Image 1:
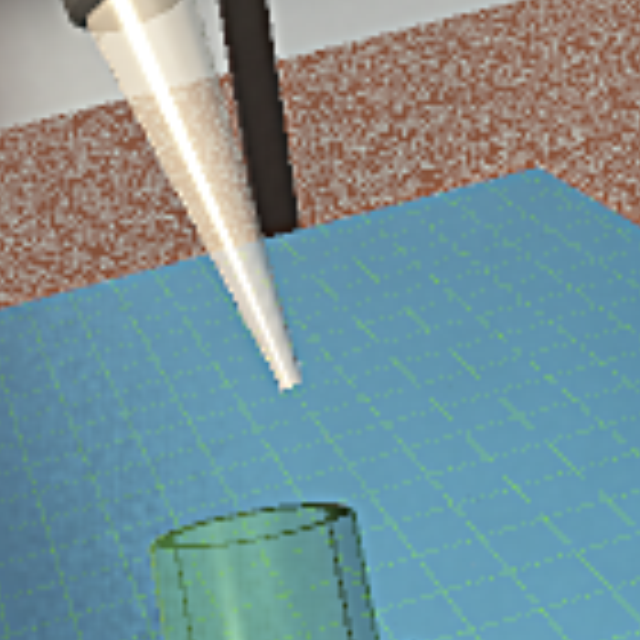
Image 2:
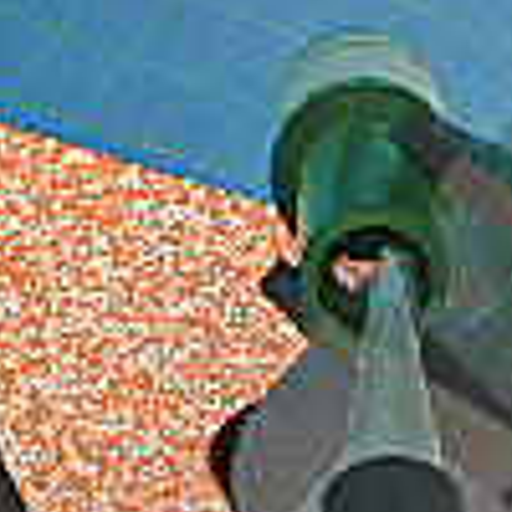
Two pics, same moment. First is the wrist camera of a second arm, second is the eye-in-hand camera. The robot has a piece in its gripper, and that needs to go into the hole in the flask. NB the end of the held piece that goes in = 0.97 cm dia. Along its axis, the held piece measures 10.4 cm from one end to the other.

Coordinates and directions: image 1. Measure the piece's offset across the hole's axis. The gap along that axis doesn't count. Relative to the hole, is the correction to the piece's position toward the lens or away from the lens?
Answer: Toward the lens
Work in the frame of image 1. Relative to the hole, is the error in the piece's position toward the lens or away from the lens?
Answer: Away from the lens
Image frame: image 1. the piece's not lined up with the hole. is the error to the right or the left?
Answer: to the right
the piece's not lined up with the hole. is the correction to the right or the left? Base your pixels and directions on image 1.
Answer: to the left
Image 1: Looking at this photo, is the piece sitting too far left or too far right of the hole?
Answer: It's sitting too far right.
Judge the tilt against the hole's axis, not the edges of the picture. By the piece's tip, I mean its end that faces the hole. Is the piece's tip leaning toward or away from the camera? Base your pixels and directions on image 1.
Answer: It's leaning away from the camera.
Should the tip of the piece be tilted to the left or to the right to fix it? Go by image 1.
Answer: The tip should be tilted to the left.
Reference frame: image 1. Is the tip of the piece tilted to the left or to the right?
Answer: The tip is tilted to the right.
